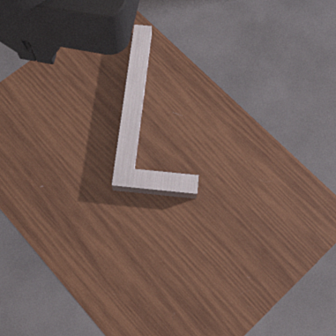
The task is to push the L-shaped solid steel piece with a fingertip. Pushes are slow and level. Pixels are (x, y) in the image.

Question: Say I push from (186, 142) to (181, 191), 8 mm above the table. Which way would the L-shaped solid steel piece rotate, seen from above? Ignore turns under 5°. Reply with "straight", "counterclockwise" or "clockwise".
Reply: clockwise
